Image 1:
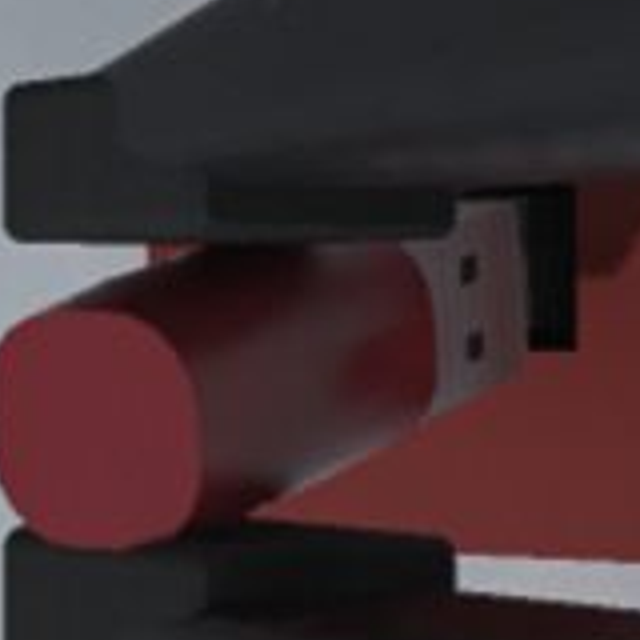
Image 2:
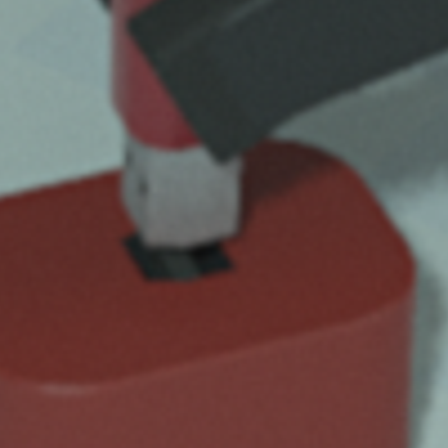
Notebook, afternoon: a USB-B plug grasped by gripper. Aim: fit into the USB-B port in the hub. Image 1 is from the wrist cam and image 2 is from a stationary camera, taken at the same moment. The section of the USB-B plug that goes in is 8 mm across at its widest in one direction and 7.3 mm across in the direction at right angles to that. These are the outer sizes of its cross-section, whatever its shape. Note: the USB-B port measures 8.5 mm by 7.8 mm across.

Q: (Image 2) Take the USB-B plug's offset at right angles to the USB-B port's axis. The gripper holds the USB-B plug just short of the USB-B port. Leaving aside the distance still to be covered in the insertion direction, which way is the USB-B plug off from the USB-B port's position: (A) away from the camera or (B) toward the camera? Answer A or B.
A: B
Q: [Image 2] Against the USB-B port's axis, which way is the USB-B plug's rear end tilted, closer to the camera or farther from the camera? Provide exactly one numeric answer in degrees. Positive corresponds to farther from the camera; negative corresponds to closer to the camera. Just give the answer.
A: -8
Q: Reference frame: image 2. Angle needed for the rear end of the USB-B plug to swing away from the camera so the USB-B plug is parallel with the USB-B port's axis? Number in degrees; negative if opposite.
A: 8
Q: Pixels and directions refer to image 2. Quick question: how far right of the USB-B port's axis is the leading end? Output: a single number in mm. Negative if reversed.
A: 0.0
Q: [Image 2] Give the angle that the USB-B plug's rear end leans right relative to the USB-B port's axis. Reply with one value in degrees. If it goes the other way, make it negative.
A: 1
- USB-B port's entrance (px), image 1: [501, 263]
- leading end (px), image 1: [453, 286]
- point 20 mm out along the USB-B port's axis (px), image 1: [313, 274]
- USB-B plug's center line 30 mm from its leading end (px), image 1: [118, 419]
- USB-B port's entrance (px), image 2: [175, 250]
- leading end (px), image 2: [175, 212]
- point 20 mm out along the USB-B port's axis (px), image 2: [175, 52]
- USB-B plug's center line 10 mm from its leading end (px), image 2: [178, 125]
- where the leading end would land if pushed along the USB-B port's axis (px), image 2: [176, 258]
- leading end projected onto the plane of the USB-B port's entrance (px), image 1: [494, 283]
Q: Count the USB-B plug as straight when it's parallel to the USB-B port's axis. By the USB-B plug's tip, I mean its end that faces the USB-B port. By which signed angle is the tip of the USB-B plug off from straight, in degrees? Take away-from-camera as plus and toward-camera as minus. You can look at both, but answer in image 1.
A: -2°
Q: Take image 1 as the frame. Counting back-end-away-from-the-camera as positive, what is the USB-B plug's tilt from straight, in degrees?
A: 2 degrees
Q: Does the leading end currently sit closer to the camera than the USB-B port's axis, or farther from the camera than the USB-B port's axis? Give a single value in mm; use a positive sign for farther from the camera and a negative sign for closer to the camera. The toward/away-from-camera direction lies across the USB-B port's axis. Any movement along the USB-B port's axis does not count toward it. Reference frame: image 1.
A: 0.4
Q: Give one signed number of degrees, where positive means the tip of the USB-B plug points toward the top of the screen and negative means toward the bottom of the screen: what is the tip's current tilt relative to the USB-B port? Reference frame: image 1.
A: 8
